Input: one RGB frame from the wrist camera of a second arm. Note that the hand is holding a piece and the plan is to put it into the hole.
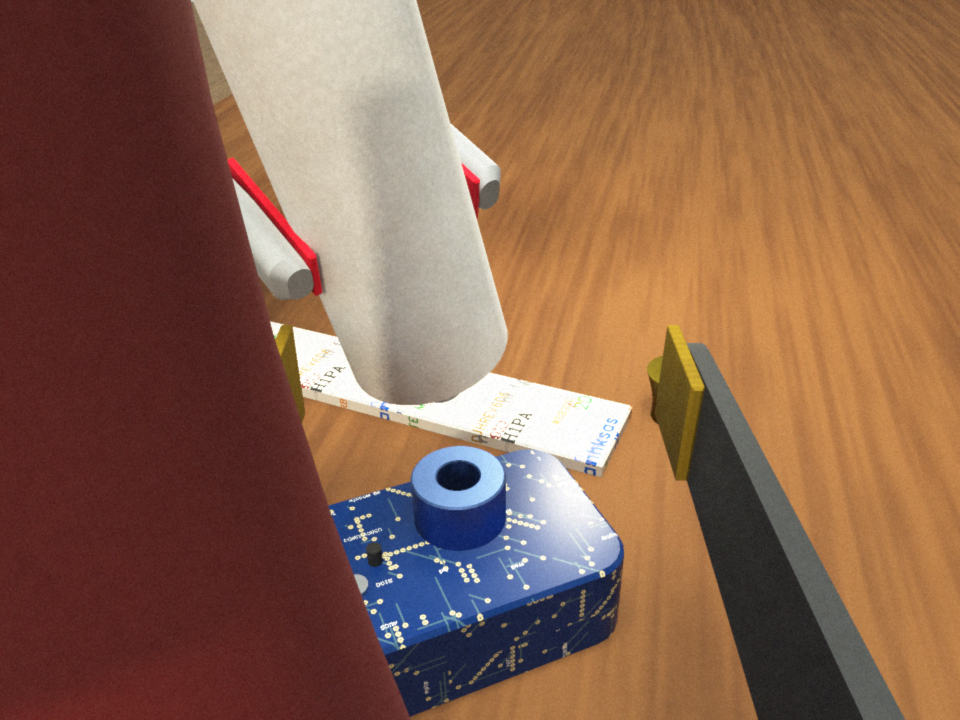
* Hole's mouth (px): [458, 475]
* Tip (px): [443, 389]
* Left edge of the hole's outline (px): [436, 476]
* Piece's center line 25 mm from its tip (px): [407, 285]
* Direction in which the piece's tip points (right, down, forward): [0.22, 0.72, 0.65]
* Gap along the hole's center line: 23 mm
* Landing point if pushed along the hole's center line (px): [449, 479]
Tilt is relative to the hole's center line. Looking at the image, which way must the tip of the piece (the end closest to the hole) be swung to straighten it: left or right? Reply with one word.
left
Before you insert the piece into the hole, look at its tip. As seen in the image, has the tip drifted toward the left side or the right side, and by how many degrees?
The right side, 12 degrees
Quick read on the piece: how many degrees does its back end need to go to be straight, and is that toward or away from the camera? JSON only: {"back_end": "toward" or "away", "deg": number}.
{"back_end": "away", "deg": 8}
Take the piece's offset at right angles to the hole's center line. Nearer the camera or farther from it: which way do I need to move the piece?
Farther from it.
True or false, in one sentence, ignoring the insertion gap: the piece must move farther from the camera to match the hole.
True, it must move farther from the camera.
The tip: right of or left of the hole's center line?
Left
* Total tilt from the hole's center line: 14 degrees
